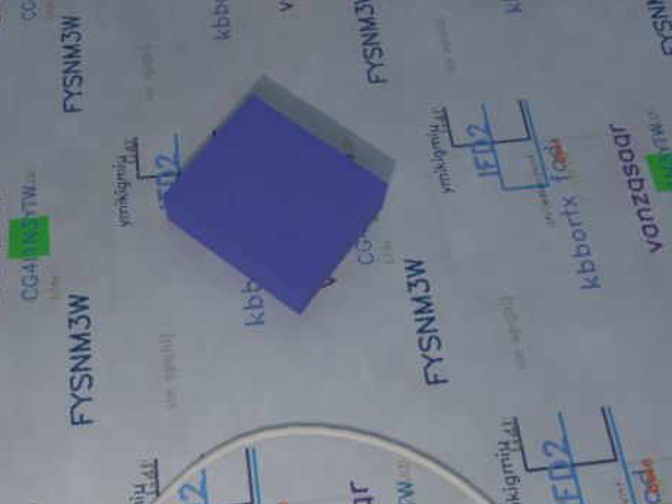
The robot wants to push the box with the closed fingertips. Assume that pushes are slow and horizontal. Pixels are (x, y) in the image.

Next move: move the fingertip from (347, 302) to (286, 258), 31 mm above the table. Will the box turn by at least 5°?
Yes.
